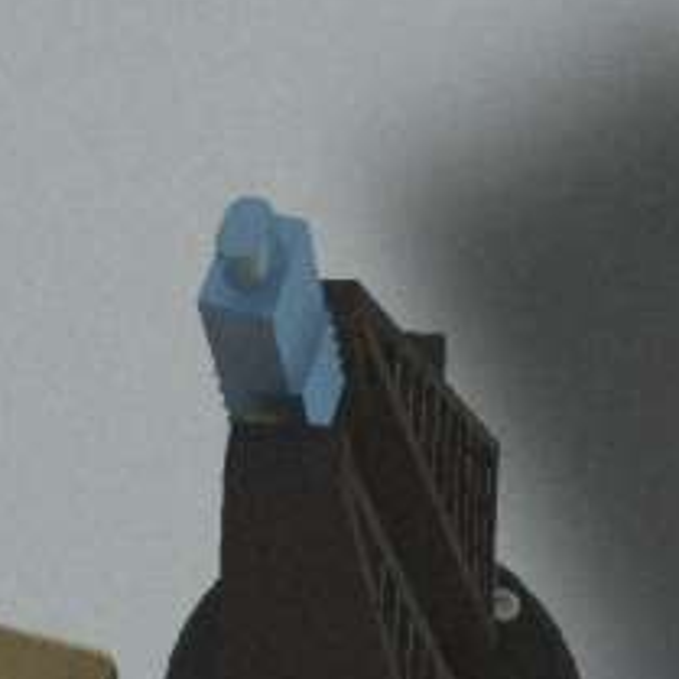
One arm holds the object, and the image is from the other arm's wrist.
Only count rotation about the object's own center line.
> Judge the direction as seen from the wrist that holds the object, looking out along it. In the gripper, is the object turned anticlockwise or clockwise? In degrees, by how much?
anticlockwise, 11 degrees
